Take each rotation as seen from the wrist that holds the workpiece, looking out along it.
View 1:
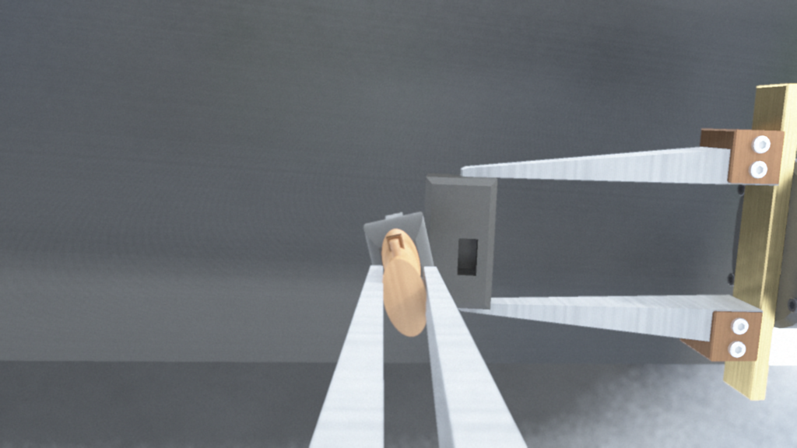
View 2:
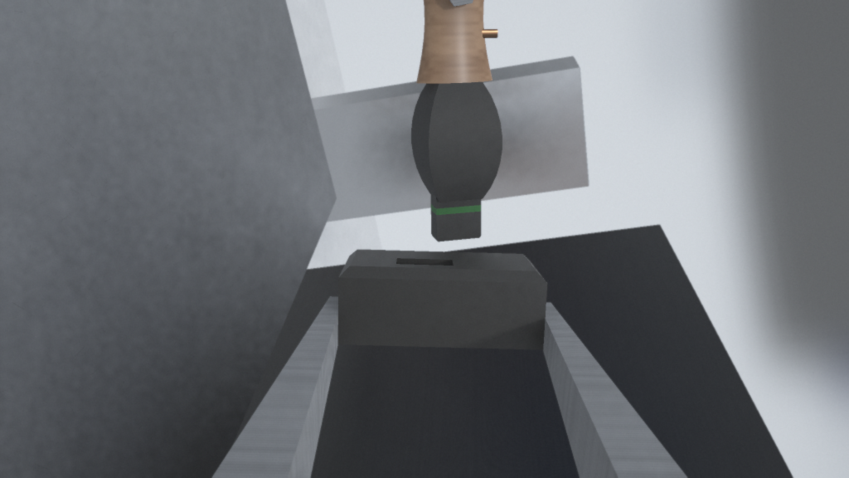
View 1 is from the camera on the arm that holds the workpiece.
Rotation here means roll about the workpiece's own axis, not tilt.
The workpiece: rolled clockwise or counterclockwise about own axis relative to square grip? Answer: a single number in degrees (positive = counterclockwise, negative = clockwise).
14.0
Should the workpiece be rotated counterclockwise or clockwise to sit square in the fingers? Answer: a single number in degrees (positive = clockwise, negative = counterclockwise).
14.0
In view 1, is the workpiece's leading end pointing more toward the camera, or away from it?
Away
